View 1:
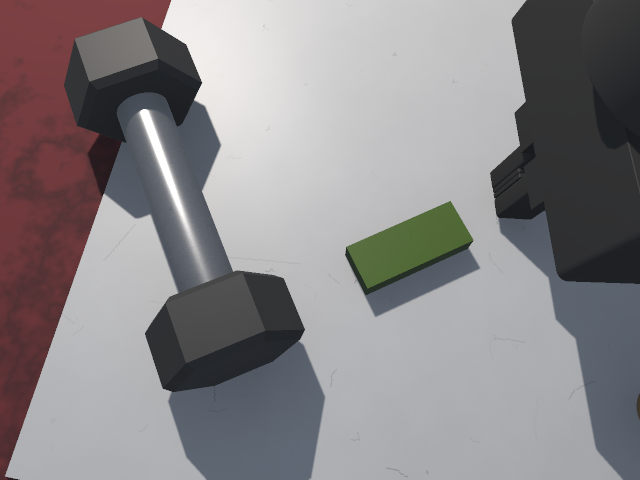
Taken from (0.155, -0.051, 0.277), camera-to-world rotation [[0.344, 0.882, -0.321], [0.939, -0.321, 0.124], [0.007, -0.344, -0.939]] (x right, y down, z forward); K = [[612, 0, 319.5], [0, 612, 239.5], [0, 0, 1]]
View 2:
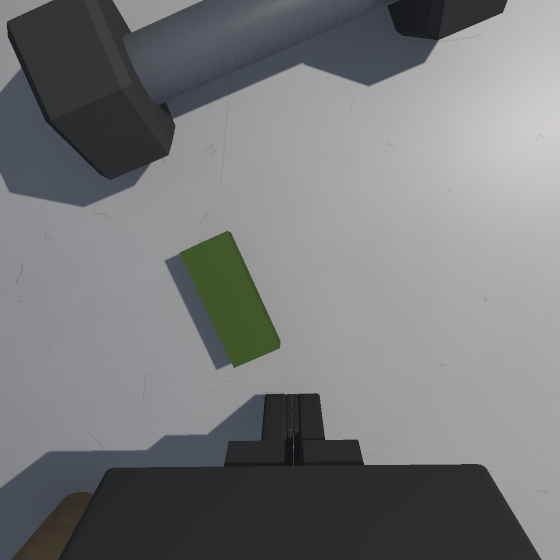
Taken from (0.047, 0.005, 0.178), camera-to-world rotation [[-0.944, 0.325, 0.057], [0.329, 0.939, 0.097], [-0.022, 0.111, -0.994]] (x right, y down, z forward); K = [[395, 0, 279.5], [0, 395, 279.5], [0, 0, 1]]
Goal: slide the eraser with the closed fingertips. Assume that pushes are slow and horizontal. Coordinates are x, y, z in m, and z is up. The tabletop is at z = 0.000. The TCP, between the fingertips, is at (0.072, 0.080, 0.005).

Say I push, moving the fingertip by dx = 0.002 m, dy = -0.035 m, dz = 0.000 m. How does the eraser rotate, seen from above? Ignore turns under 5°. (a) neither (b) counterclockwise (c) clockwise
a

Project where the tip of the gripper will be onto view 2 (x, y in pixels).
(261, 341)
